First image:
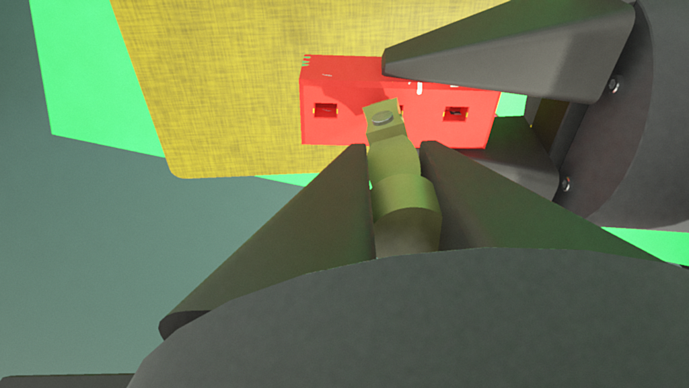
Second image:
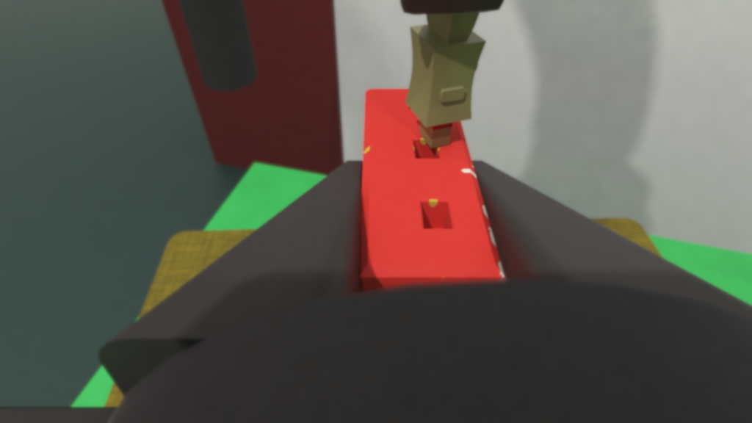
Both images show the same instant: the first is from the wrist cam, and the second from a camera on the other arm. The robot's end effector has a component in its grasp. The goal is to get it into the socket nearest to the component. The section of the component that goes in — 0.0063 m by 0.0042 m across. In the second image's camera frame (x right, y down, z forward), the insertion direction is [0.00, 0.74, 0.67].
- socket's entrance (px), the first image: [390, 112]
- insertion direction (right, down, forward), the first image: [0.00, -0.62, 0.78]
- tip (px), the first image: [381, 107]
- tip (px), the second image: [433, 139]
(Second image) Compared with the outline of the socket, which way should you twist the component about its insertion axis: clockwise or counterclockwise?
Twist it clockwise.
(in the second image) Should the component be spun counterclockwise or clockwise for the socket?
Clockwise
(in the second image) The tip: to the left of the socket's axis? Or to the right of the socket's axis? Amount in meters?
right, 0.001 m
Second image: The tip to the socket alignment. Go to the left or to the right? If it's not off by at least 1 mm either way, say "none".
left
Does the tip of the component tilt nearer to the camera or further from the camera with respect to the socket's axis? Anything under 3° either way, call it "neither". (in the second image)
neither
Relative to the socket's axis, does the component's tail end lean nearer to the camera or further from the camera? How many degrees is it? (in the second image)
nearer, 1°
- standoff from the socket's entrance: 0.000 m
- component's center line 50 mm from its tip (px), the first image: [403, 212]
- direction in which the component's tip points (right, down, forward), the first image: [-0.02, -0.61, 0.79]
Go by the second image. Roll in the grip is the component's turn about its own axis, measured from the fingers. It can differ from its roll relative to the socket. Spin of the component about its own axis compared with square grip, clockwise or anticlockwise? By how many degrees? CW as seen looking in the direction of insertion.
anticlockwise, 15°
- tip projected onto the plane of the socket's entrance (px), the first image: [381, 106]
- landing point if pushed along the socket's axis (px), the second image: [433, 140]
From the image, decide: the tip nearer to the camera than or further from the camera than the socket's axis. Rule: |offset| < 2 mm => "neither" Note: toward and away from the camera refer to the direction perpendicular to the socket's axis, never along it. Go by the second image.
further
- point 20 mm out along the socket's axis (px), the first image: [397, 146]
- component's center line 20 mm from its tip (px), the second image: [445, 46]
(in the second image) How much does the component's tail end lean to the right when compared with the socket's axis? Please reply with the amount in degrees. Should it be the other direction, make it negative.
1
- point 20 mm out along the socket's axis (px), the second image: [435, 54]
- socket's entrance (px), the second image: [426, 148]
